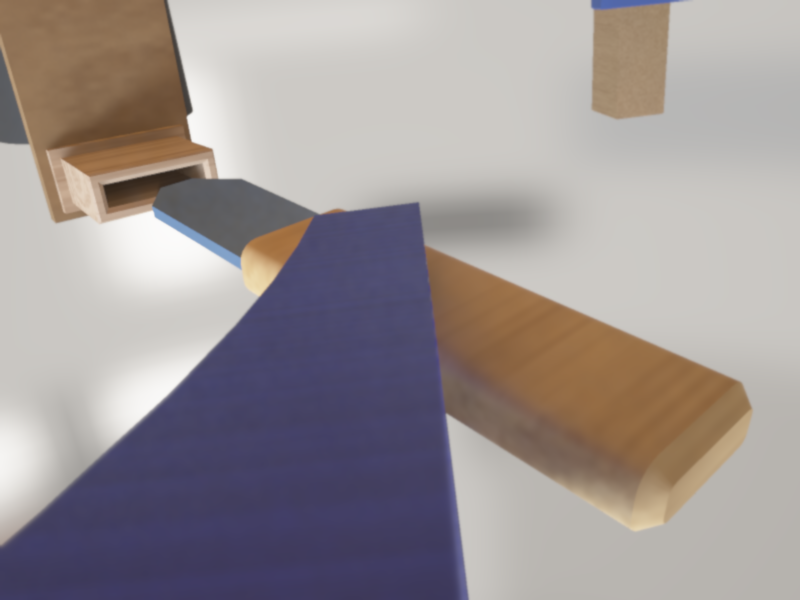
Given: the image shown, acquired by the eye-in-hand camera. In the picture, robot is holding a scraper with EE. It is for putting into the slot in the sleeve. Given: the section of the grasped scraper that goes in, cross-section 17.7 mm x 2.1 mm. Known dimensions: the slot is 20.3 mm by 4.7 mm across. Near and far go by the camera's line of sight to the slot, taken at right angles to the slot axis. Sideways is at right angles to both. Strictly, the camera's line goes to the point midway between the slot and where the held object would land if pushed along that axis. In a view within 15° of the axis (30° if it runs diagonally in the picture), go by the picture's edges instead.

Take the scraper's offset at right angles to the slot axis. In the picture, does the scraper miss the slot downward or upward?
It misses upward in the picture.

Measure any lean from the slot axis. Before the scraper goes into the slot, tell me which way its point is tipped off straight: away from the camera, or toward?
Toward

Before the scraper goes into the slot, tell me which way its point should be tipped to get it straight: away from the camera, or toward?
Away

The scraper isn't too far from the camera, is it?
No, it isn't.
